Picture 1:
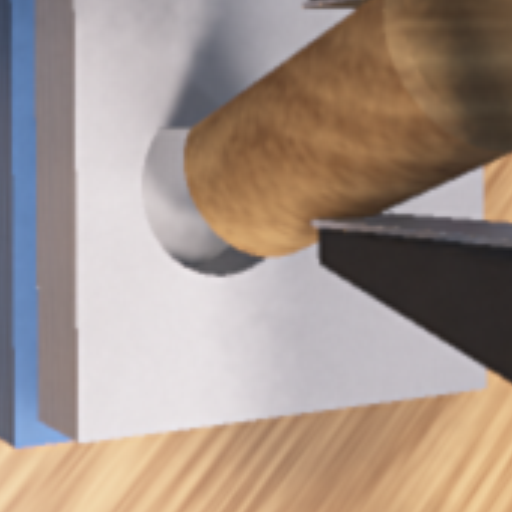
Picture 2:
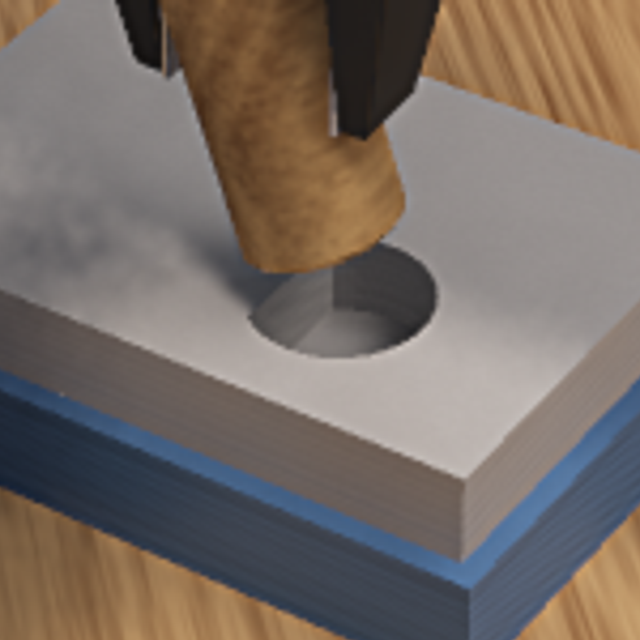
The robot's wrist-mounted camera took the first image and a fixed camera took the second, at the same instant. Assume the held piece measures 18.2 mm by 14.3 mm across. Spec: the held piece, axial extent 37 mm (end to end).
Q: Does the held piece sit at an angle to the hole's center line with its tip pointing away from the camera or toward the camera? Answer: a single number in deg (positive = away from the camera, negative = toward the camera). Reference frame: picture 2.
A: -10
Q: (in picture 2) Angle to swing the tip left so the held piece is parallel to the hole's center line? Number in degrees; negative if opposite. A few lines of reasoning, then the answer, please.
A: Tip at [324, 233]
20 mm back along its center line: [271, 61]
If it were straight, that would be at [324, 70]
The difference has a component of 53.9 px left
At about 9.9 px/mm, that's 53.9 / 9.9 = 5.4 mm
Its back end leans asin(5.4 / 20) = 16° that way, so its tip points right
Answer: 16
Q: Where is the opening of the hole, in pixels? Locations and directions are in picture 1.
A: [222, 184]
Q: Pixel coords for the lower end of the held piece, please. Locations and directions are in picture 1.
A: [254, 176]
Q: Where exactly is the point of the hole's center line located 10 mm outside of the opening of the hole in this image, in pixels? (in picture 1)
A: [271, 187]
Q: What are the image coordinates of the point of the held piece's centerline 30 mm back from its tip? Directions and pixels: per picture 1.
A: [433, 70]
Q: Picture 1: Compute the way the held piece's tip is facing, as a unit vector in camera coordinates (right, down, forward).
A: [-0.41, 0.34, 0.85]
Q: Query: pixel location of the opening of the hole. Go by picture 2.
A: [340, 297]
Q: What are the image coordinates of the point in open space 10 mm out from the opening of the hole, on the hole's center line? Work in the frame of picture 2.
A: [340, 220]
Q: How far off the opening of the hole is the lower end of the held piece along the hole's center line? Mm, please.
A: 8.6 mm
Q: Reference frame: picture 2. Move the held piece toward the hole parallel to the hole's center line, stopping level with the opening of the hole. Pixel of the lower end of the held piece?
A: [324, 299]
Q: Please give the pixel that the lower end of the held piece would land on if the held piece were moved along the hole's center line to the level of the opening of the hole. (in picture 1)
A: [213, 174]
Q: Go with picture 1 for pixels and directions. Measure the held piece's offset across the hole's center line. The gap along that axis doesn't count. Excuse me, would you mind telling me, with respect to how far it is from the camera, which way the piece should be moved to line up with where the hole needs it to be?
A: Farther from the camera
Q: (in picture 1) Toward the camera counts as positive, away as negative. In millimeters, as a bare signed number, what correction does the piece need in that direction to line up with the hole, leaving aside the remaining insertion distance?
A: -1.3
